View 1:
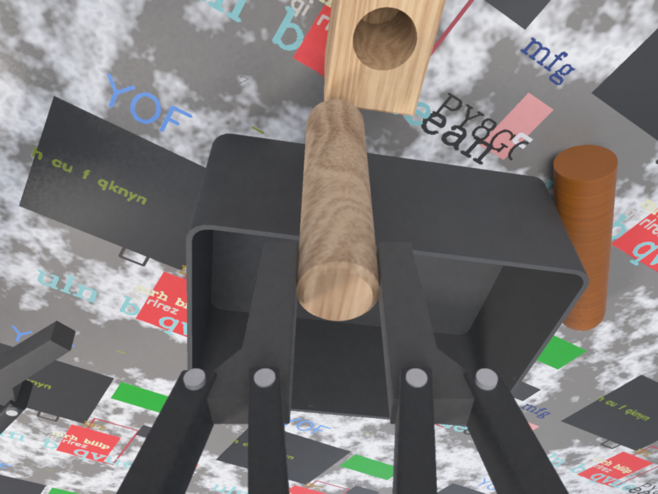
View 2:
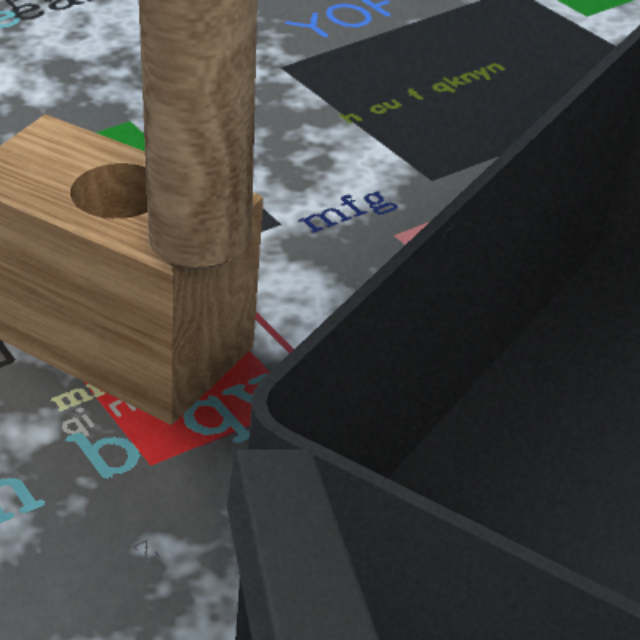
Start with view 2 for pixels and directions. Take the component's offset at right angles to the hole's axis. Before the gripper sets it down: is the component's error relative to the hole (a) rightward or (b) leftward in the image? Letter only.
a
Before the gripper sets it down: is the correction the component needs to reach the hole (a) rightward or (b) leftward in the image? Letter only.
b
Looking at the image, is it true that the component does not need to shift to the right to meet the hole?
Yes
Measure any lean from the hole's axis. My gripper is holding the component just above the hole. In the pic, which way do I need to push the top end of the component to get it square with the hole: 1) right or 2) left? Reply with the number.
1
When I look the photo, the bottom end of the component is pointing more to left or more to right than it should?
right
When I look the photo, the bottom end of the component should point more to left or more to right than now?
left
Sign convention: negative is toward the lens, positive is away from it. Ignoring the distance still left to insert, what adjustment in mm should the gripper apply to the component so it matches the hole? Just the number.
30.3
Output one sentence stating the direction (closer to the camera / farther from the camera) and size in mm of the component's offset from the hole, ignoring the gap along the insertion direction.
The component is 30.3 mm closer to the camera.
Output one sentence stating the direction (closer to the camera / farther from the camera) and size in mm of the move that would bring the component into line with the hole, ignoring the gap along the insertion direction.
Move it 30.3 mm farther from the camera.
